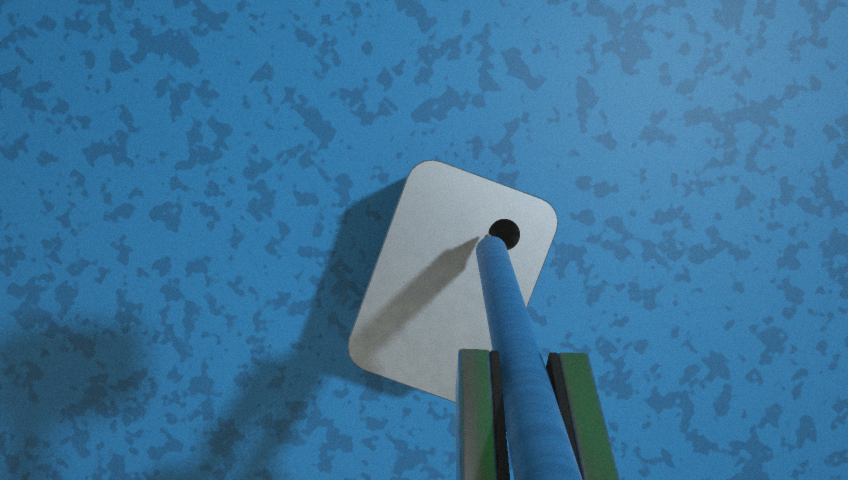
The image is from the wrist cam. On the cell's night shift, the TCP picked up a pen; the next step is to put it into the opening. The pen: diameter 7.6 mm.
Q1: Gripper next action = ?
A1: Tilt the pen's tail end 14 degrees up in the image, pivoting on its leading end. Move the pen 5.1 mm right. Then slide it straight in.

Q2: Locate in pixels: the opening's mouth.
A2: [504, 234]

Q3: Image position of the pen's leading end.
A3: [487, 234]

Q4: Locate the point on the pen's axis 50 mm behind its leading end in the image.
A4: [509, 322]

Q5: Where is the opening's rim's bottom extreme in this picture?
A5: [503, 250]

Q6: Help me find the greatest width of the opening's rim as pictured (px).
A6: 32 px

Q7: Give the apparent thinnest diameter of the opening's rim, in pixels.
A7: 31 px

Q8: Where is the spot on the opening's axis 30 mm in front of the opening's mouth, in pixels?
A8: [524, 244]

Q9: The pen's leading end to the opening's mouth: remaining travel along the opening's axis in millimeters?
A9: Can't tell exactly when looking along the axis: roughly 2 to 18 mm. A side view would help.

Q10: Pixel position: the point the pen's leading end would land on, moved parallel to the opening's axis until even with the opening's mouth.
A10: [485, 233]
